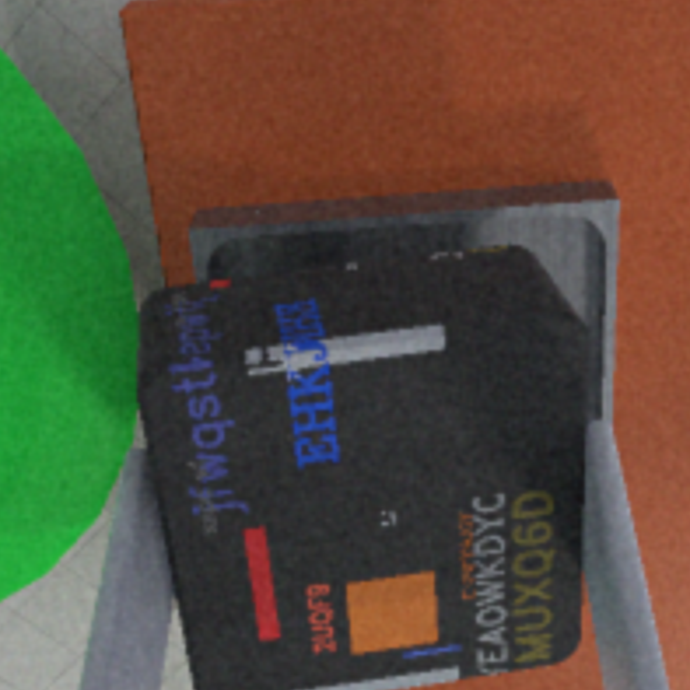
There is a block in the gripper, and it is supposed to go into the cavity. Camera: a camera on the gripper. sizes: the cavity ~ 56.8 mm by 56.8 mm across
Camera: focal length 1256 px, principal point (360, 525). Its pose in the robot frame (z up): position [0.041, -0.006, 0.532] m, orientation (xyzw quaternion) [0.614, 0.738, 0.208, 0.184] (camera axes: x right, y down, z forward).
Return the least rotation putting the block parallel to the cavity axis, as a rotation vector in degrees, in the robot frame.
[9, 1, 0]
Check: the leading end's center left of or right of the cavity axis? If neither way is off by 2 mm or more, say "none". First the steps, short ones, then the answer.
Leading end at (354, 441), cavity at (413, 407)
Gap along the axis ≈ 12.7 mm
Pushed straight in, it lands at (356, 401)
Its miss has a component of 57.3 px left
Scale that way ≈ 6.62 px/mm
Offset = 57.3 / 6.62 = 8.7 mm
So: Left
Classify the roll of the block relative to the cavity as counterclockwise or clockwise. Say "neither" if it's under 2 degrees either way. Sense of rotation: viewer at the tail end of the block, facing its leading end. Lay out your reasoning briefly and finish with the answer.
Across its leading end, its midline runs from (172, 466) to (531, 417)
Matched to the cavity, that would run from (172, 466) to (531, 417)
So it's rolled about 0°
So: neither
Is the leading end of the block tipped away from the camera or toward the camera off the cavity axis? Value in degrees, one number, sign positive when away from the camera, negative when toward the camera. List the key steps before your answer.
Leading end at (354, 441)
20 mm back along its center line: (375, 515)
If it were straight, that would be at (351, 515)
The difference has a component of 1.0 px away from the camera
At about 6.59 px/mm, that's 1.0 / 6.59 = 0.2 mm
Its tail end leans asin(0.2 / 20) = 1° that way, so its leading end points toward the camera
So: -1
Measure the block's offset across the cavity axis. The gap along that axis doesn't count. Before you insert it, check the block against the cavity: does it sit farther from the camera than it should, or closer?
Closer
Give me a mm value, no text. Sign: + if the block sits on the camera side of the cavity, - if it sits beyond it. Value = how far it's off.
1.1
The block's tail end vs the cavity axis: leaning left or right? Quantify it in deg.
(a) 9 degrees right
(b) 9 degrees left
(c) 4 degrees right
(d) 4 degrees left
a
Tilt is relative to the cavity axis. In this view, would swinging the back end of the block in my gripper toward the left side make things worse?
No
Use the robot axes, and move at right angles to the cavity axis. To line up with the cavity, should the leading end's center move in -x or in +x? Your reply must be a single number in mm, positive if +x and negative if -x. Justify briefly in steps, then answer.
Move right ≈ 8.7 mm, along [-0.19, 0.98, 0.00]
Move away from the camera ≈ 1.1 mm, along [0.98, 0.19, 0.00]
x: 8.7 × -0.19 + 1.1 × 0.98 = -0.6 mm
So: -0.6
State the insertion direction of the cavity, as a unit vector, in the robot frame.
[0.00, 0.00, -1.00]
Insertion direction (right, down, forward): [0.02, -0.53, 0.85]
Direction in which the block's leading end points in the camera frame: [-0.14, -0.53, 0.83]
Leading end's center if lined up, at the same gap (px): (415, 448)
